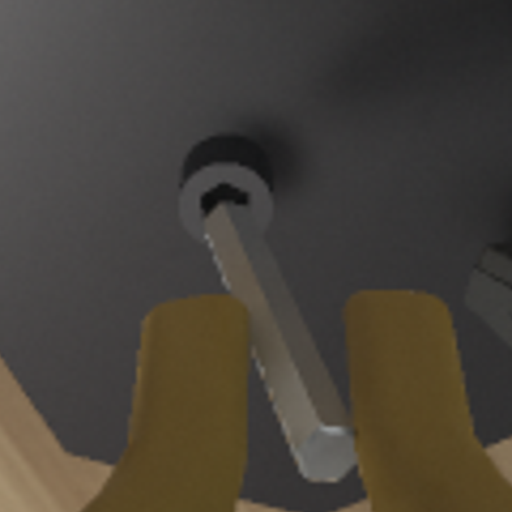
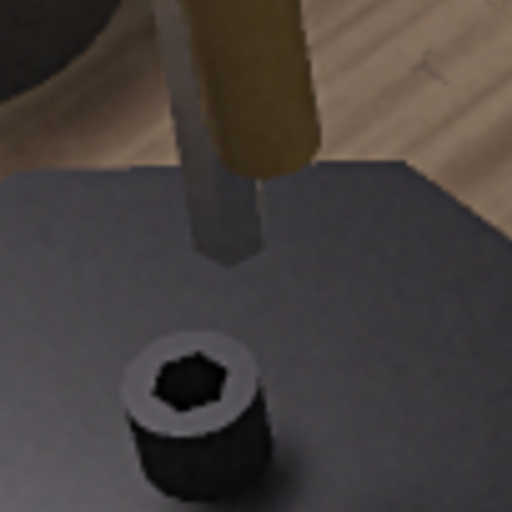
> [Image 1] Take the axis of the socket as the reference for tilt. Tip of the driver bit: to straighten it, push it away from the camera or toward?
Toward

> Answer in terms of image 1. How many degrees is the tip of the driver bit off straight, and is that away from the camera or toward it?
1.9°, away from the camera

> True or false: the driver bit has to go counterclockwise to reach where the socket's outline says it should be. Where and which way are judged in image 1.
False.

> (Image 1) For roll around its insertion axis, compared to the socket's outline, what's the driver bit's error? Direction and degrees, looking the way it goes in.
Counterclockwise 8.9°

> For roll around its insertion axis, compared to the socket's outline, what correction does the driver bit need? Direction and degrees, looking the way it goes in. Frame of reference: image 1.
Clockwise 8.9°

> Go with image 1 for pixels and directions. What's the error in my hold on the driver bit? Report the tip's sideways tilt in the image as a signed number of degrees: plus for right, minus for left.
-11.4°

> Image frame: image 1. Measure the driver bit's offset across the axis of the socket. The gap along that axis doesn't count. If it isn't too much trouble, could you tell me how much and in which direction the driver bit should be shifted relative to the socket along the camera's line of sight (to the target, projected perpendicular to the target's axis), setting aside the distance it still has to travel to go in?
4 mm away from the camera

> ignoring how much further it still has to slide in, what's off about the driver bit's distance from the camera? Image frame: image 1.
it's too close
